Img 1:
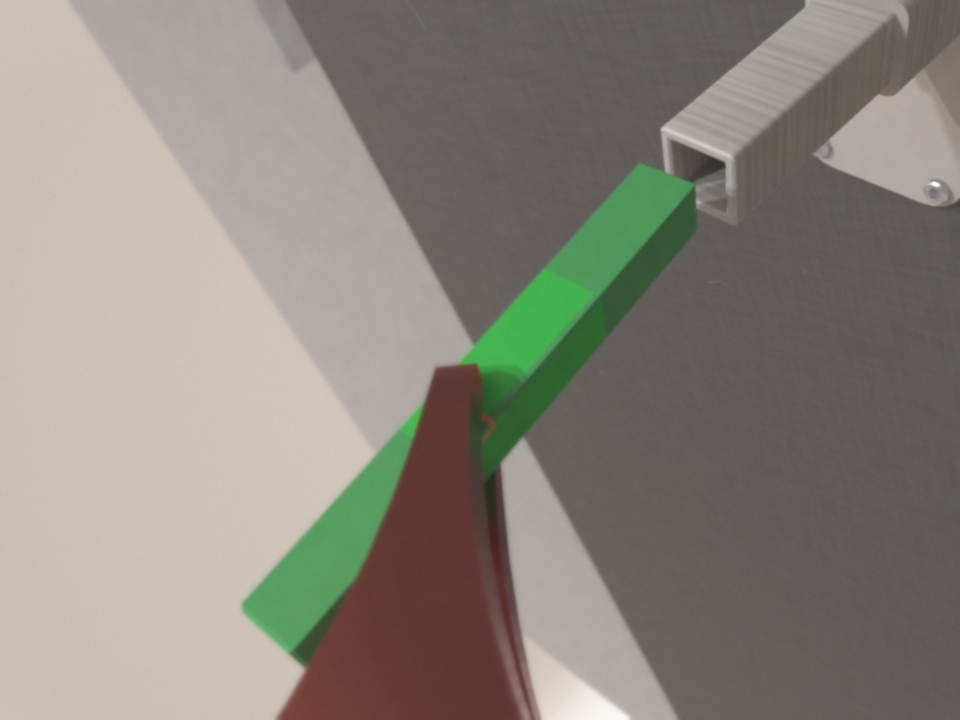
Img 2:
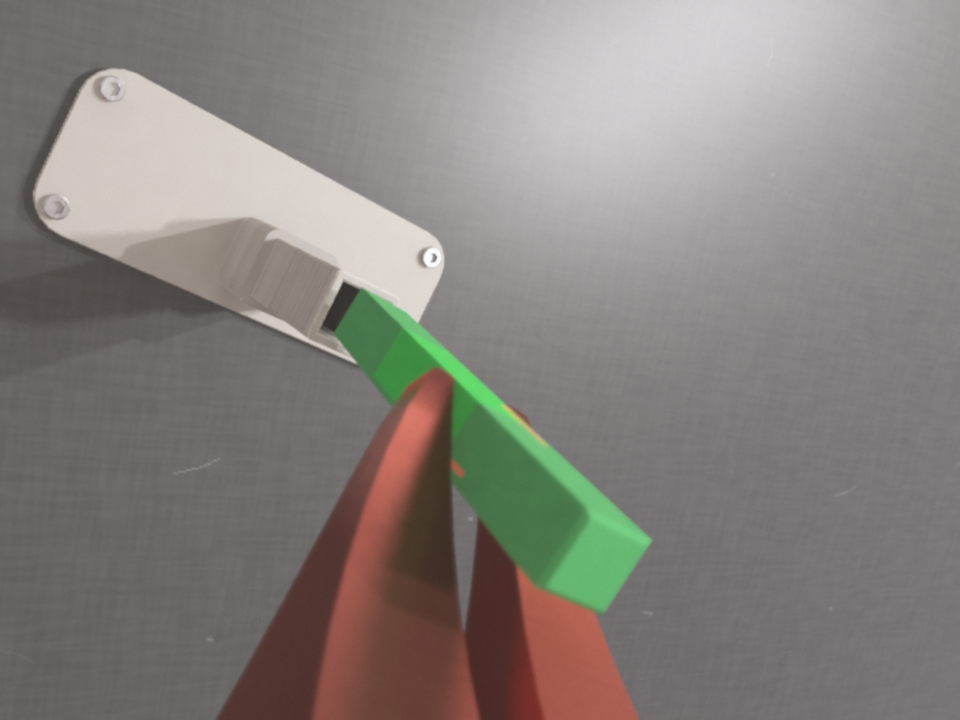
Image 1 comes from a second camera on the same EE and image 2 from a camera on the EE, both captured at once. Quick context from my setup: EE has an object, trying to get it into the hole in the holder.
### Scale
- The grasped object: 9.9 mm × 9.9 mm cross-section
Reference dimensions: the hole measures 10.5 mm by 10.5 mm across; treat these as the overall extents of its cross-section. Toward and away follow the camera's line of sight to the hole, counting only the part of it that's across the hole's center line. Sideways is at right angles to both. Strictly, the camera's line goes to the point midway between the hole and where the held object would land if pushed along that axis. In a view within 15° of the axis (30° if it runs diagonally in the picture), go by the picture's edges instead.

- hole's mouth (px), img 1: (697, 177)
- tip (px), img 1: (671, 193)
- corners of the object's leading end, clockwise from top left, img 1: (646, 164), (694, 183), (695, 222), (650, 203)
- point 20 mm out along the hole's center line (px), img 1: (611, 253)
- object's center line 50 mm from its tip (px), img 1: (467, 427)
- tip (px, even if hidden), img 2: (369, 321)
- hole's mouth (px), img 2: (355, 318)
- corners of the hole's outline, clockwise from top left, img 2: (343, 281), (390, 304), (366, 353), (318, 332)
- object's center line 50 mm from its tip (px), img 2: (468, 427)
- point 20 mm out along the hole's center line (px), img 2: (396, 342)
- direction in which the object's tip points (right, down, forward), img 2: [-0.37, -0.33, 0.87]
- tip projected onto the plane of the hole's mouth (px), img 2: (358, 315)
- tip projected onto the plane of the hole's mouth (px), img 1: (693, 174)
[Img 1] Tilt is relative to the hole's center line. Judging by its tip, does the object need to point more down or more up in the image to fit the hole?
down
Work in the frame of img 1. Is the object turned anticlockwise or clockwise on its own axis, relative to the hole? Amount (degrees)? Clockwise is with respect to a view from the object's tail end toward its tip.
clockwise, 3 degrees
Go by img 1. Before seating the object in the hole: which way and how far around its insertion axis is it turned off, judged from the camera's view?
clockwise 3°
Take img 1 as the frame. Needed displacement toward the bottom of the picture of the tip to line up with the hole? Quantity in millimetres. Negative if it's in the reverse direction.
0.8
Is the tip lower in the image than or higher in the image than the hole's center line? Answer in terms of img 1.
higher
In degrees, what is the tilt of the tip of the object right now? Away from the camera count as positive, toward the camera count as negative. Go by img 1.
+2°
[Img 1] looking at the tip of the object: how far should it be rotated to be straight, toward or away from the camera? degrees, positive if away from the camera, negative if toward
-2°
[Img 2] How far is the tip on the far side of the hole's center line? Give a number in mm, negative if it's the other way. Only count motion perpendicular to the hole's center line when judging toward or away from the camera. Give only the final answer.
0.4
